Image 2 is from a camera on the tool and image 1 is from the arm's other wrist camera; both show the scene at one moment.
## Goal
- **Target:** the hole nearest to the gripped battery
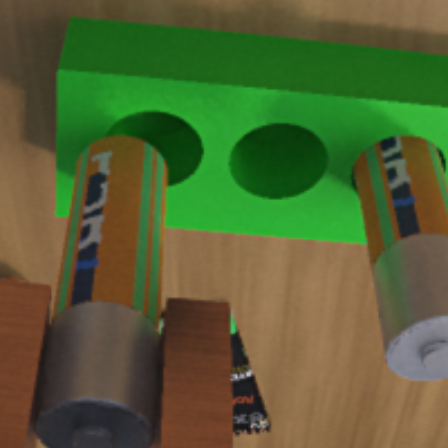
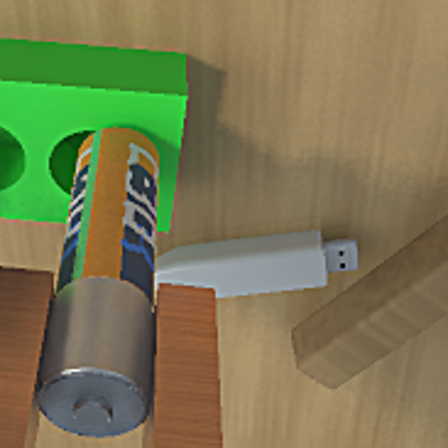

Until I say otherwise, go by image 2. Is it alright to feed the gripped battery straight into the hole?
No. Swing the gripped battery's tail end 2° toward the camera, pivoting on its tip. Shift the gripped battery 4.5 mm left and 3.6 mm away from the camera. Then guide it straight in.
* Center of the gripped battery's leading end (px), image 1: (121, 170)
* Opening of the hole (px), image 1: (153, 150)
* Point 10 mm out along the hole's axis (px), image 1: (149, 193)
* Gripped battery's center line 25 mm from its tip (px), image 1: (110, 284)
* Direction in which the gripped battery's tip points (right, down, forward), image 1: [0.07, -0.59, 0.81]
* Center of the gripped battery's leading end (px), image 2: (118, 158)
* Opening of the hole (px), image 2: (92, 167)
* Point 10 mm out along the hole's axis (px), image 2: (87, 202)
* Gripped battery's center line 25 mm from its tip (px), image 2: (108, 261)
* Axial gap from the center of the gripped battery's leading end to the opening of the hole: 1.5 mm
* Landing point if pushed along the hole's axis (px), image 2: (119, 153)
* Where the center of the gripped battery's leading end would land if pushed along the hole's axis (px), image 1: (122, 164)

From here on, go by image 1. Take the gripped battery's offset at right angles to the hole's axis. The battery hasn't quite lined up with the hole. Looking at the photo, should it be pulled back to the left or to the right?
It should be pulled back to the right.

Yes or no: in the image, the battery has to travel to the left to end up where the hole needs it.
No
